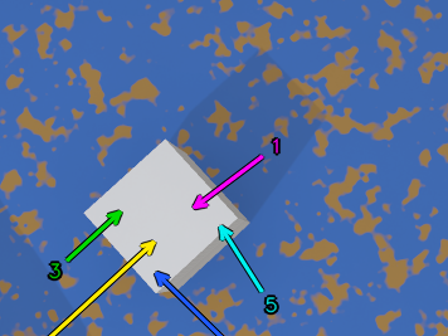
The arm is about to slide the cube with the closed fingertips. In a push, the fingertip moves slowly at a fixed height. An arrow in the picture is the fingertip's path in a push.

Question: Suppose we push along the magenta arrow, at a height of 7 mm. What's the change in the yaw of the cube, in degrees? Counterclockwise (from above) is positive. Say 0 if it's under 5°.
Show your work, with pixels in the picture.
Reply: The push goes from (261, 157) to (195, 207).
In the picture, it goes mostly left.
The center of mass is at (172, 218). Projected to the push's height, it's at (178, 219).
The push's line passes through the center of mass.
Pushing left, through the center of mass, slides it with almost no turn.
Answer: 0
